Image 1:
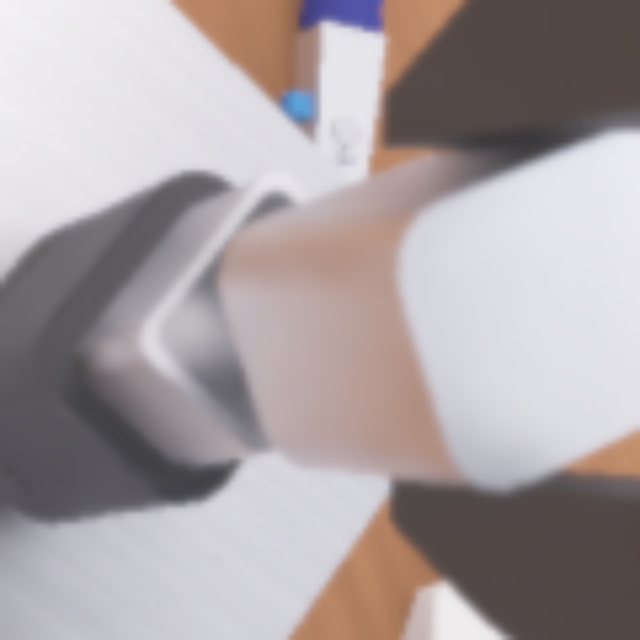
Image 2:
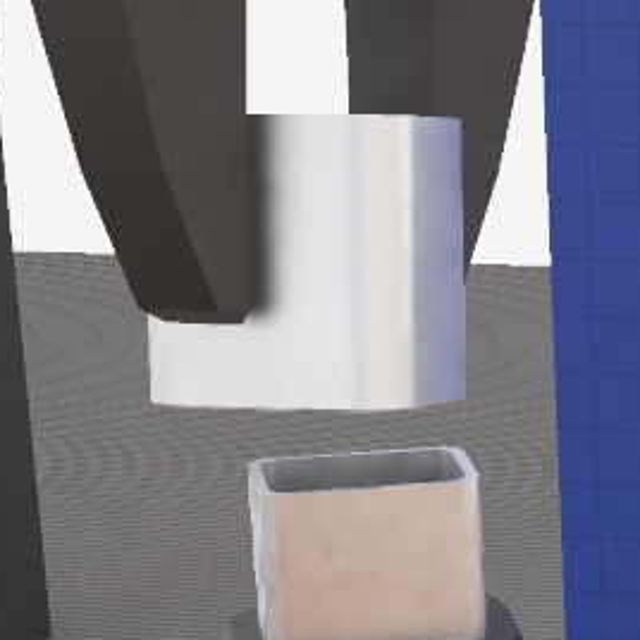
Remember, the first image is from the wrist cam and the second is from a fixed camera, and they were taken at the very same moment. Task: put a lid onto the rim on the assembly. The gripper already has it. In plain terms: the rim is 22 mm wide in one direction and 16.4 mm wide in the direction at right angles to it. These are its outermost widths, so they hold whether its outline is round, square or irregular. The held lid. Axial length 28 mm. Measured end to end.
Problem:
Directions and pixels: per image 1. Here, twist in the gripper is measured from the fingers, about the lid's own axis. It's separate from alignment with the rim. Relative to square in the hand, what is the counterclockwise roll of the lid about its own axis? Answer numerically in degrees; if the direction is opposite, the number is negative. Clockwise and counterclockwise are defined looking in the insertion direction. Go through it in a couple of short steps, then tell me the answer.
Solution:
Across its leading end, its midline runs from (335, 188) to (409, 428)
Square in the fingers, that would run from (370, 182) to (375, 437)
So it's rolled about 19° counterclockwise
=> 19

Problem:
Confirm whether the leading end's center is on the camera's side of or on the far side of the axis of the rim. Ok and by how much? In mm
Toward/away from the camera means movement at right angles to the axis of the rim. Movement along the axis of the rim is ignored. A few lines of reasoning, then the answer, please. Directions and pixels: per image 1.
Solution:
Image 1: leading end at (373, 310), rim at (270, 311)
Image 2: leading end at (310, 401), rim at (361, 470)
Let g be the gap along the axis, d the offset away from image 1's camera, and s the offset downward in image 1
s ≈ 2.4 mm
In image 1 it looks 8.7 mm out along the axis: 0.46 g + 0.89 d - 0.01 s = 8.7
In image 2 it looks 7.1 mm out along the axis: 0.97 g + 0.11 d + 0.2 s = 7.1
Solving: g = 6.1 mm, d = 6.7 mm
=> far side, 6.7 mm

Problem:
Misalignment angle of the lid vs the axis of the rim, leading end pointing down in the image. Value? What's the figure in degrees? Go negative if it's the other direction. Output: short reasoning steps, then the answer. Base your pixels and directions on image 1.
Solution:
Leading end at (373, 310)
20 mm back along its center line: (505, 307)
If it were straight, that would be at (492, 276)
The difference has a component of 33.5 px down in the image
At about 12.46 px/mm, that's 33.5 / 12.46 = 2.7 mm
Its back end leans asin(2.7 / 20) = 8° that way, so its leading end points up in the image
=> -8

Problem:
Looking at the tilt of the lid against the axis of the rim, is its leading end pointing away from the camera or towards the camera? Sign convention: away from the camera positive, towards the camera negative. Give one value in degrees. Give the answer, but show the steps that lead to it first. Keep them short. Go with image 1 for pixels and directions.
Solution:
Leading end at (373, 310)
20 mm back along its center line: (505, 307)
If it were straight, that would be at (492, 276)
The difference has a component of 5.2 px away from the camera
At about 10.44 px/mm, that's 5.2 / 10.44 = 0.5 mm
Its back end leans asin(0.5 / 20) = 1° that way, so its leading end points towards the camera
=> -1

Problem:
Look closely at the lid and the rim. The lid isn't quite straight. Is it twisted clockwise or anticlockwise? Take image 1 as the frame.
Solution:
clockwise
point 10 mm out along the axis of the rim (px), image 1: (321, 296)
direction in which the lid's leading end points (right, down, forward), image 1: [-0.54, 0.01, 0.84]
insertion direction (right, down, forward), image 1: [-0.49, 0.13, 0.86]
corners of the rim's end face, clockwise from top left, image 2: (245, 459), (460, 445), (482, 481), (255, 497)
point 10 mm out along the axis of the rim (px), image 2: (355, 371)
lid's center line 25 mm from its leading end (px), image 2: (304, 149)
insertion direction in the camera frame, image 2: [0.02, 0.95, 0.32]
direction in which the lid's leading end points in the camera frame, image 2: [-0.01, 0.98, 0.19]
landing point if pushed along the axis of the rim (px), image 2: (314, 460)
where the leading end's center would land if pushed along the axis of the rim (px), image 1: (341, 319)

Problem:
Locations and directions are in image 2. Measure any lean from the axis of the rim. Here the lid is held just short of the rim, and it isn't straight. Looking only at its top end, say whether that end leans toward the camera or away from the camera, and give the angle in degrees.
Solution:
Away from the camera, 7°

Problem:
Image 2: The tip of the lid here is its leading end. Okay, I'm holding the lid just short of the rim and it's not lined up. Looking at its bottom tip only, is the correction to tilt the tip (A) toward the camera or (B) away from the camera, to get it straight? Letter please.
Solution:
B

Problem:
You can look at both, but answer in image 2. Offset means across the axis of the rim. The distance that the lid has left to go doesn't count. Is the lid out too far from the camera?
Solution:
Yes

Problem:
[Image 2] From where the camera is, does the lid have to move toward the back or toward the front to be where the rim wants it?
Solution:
front

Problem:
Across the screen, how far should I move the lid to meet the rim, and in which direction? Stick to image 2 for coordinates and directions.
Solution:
4.7 mm to the right
